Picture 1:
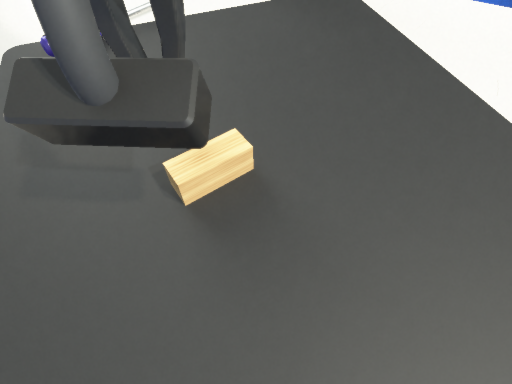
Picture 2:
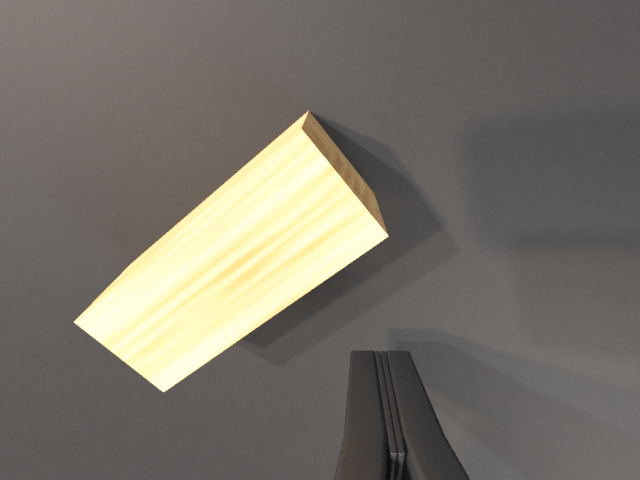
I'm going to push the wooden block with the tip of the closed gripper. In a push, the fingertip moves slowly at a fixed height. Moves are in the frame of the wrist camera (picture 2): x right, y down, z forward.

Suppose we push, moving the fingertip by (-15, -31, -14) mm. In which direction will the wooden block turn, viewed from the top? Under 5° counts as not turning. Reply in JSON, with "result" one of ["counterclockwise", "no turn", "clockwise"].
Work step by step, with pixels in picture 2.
The push goes from (378, 374) to (303, 219).
In picture 2, it goes mostly up.
The center of mass is at (235, 252). Projected to the push's height, it's at (232, 258).
The push's line passes right of the center of mass.
Pushing up, right of the center of mass, turns it counterclockwise.
Answer: {"result": "counterclockwise"}
